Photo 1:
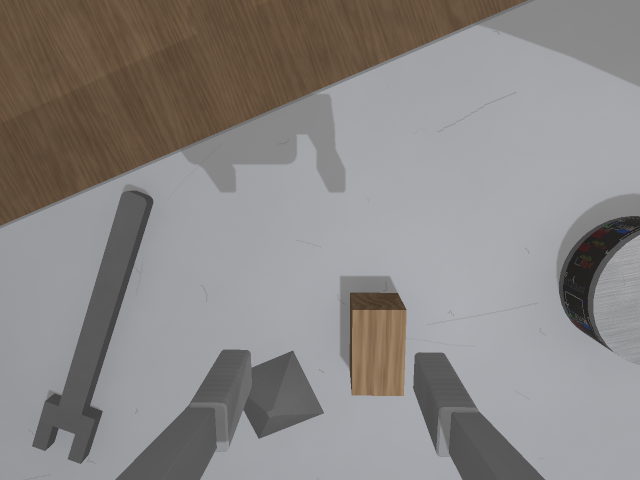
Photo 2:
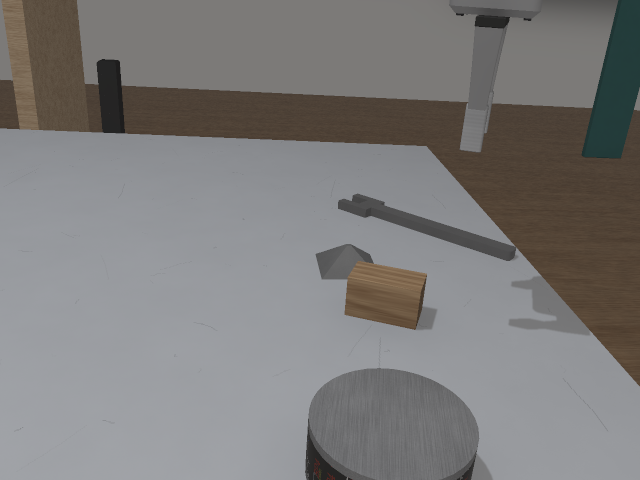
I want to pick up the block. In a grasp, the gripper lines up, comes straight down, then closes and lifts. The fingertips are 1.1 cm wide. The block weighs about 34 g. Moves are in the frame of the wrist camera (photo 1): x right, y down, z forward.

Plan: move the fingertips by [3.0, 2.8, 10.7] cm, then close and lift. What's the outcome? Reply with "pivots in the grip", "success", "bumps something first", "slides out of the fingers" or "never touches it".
never touches it
